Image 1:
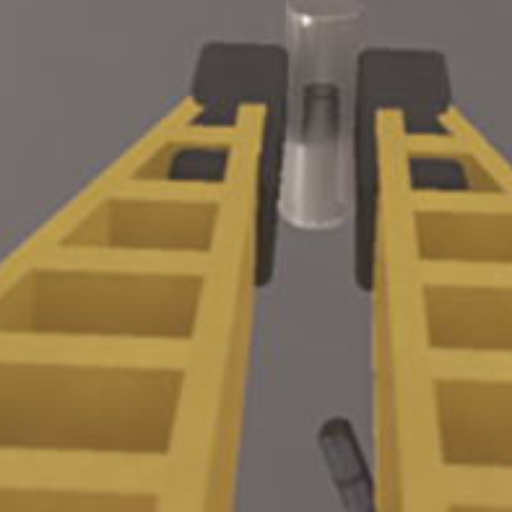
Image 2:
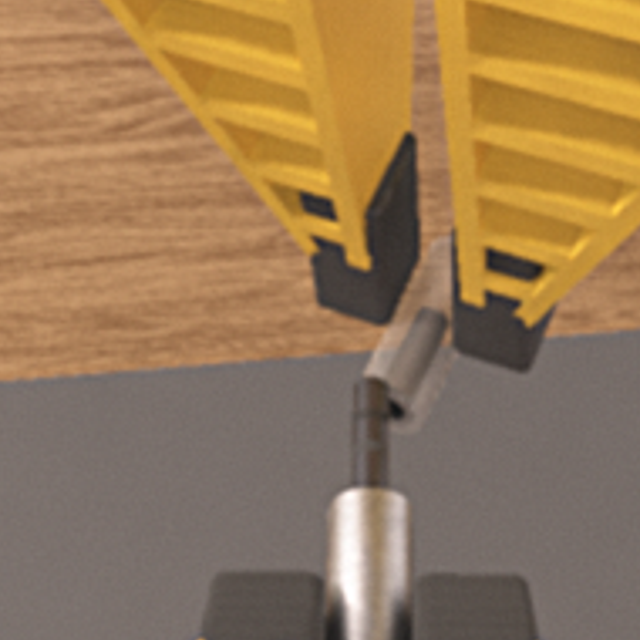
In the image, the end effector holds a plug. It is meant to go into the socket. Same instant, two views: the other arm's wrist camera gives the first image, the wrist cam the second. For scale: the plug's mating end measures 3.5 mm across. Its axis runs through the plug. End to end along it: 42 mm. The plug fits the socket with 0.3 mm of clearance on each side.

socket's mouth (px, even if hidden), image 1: [317, 208]
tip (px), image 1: [332, 427]
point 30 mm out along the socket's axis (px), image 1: [307, 452]
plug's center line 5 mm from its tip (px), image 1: [350, 471]
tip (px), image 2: [371, 383]
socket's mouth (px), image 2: [389, 408]
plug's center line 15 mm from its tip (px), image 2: [370, 520]
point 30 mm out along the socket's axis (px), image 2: [275, 638]
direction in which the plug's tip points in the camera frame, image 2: [0.02, -0.73, 0.69]
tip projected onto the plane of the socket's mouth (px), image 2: [413, 301]
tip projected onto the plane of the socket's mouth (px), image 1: [337, 318]
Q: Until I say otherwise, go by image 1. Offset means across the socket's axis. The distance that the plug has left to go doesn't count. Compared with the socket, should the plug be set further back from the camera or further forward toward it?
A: Further back
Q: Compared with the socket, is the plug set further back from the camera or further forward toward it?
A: Further forward
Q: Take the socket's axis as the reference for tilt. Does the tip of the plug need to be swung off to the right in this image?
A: Yes.
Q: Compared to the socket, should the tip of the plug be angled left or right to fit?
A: Right.
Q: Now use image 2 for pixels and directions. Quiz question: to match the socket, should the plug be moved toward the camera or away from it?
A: Away from it
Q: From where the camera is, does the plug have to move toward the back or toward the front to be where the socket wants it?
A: back
